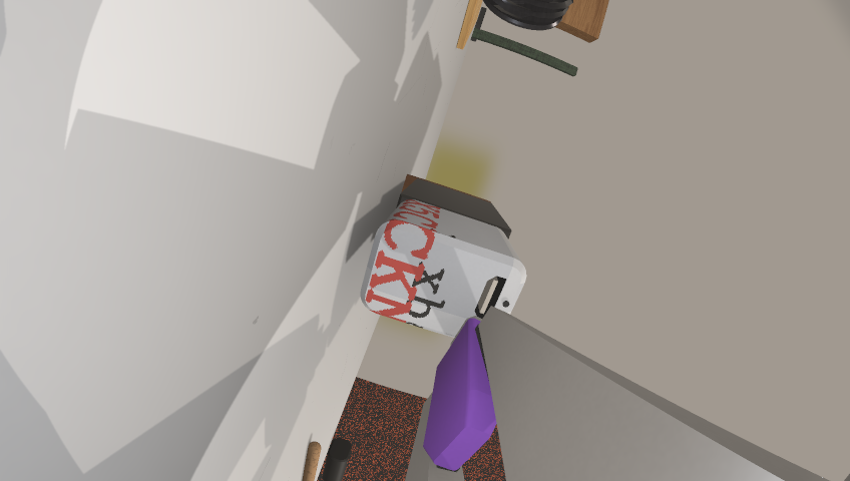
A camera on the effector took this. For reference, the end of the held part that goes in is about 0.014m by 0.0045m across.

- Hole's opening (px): [489, 298]
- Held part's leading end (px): [465, 334]
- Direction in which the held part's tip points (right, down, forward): [0.12, -0.20, 0.97]
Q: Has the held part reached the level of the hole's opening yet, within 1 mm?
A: Yes
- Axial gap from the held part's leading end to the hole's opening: 0.5 mm
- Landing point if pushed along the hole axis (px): [464, 333]
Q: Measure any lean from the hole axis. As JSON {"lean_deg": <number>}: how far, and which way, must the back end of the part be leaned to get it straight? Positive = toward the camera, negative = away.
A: {"lean_deg": -5}
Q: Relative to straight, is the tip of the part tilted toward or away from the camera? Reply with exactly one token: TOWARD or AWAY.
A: AWAY
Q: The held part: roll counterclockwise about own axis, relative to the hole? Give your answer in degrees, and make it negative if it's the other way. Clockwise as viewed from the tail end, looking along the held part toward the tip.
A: -9
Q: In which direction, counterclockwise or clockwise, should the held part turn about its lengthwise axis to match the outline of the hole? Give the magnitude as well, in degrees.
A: 9° counterclockwise
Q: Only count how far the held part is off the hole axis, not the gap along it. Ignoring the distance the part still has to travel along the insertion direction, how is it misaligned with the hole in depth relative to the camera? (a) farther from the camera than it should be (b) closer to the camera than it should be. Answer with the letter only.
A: a
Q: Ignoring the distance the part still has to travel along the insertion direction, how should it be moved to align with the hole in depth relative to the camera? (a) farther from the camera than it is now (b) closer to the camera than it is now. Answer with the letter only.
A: b
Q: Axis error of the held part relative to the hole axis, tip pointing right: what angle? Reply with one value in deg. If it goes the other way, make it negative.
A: 2
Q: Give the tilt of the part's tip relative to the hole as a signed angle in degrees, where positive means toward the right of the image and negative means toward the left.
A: +2°
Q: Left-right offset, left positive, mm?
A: 8.4 mm
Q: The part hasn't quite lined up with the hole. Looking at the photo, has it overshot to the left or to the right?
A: It has overshot to the left.
